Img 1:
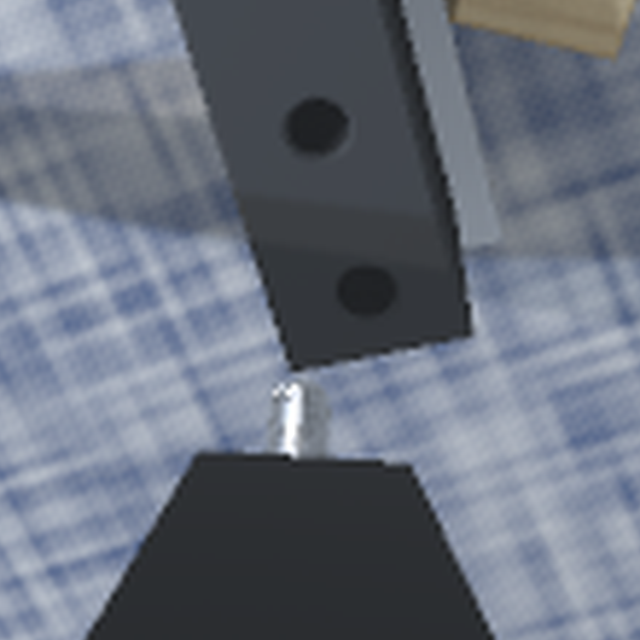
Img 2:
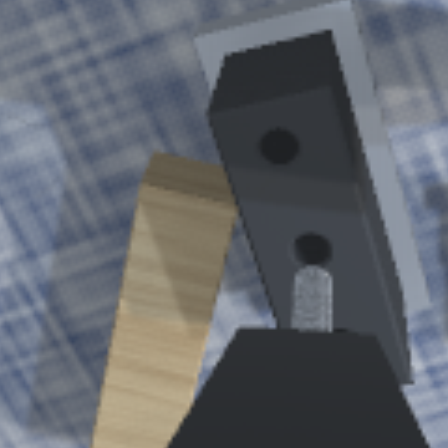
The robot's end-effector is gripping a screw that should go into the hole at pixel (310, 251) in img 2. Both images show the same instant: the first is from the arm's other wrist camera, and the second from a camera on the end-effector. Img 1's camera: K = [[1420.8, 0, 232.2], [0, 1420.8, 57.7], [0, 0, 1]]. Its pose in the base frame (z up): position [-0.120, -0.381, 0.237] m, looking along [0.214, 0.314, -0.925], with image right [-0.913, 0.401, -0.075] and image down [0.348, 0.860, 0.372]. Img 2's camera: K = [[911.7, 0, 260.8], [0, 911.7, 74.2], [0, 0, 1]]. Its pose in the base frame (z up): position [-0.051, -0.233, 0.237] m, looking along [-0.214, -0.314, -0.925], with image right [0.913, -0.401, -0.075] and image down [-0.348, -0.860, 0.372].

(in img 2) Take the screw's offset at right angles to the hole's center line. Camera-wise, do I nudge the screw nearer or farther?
farther
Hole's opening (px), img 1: (319, 130)
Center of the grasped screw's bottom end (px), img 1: (300, 404)
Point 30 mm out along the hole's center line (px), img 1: (313, 263)
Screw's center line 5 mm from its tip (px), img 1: (298, 434)
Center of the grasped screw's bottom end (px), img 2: (313, 282)
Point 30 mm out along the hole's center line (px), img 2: (305, 356)
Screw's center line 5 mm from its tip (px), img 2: (312, 303)
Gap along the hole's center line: 31.4 mm
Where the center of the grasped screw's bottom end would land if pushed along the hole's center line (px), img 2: (317, 181)
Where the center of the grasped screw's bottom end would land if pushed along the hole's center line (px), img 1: (308, 245)
